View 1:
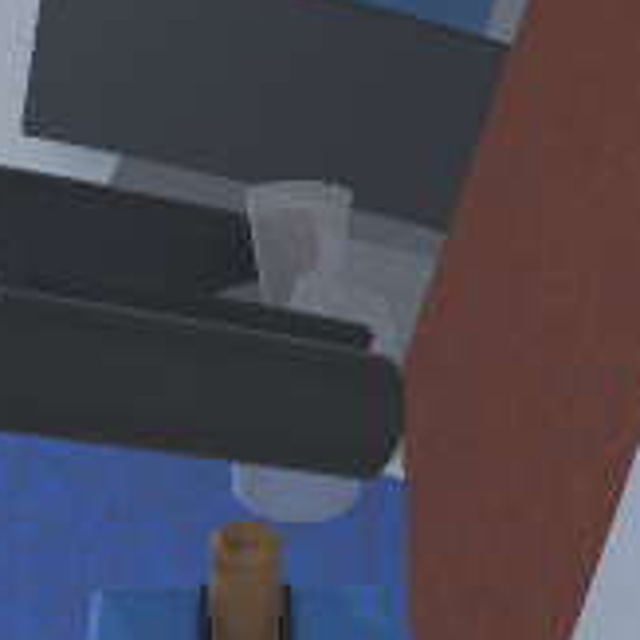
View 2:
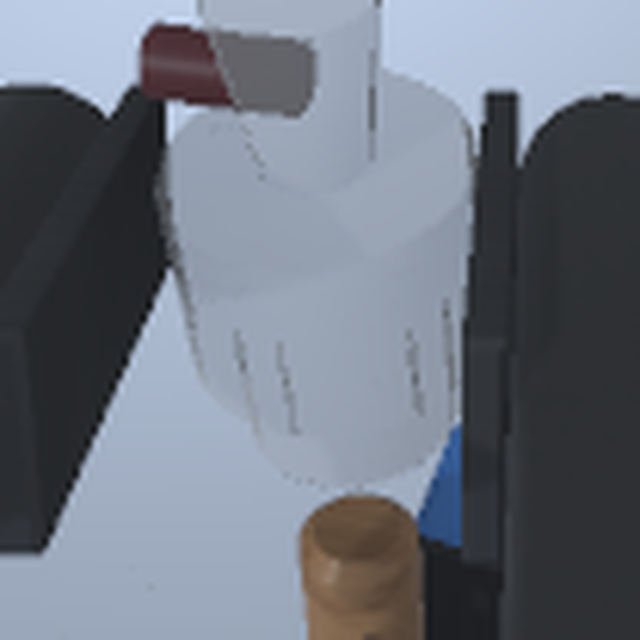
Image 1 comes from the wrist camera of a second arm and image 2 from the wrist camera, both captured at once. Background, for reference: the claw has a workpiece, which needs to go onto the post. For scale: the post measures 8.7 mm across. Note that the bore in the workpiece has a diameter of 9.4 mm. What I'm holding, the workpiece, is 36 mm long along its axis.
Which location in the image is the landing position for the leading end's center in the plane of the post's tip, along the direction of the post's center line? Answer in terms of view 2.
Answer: [360, 461]
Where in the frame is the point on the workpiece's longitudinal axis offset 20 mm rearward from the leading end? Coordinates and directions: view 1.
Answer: [297, 335]
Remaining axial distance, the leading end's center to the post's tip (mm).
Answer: 5.2 mm
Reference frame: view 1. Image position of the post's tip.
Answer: [245, 535]
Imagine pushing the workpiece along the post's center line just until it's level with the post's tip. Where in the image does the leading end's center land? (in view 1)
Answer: [295, 526]
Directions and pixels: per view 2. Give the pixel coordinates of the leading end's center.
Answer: [356, 411]
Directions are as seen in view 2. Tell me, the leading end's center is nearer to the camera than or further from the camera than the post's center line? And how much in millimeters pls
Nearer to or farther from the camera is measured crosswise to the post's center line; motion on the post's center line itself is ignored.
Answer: 6.4 mm further
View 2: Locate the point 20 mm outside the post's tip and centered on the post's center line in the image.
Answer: [339, 323]
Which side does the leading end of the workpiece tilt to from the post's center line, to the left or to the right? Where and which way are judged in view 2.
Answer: Right
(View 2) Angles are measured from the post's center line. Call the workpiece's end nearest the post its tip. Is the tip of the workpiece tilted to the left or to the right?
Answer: The tip is tilted to the right.
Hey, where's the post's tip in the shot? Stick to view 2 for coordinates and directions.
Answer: [357, 528]
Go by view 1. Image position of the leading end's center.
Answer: [296, 490]
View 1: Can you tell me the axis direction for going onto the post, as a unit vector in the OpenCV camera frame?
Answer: [0.00, 0.81, 0.59]
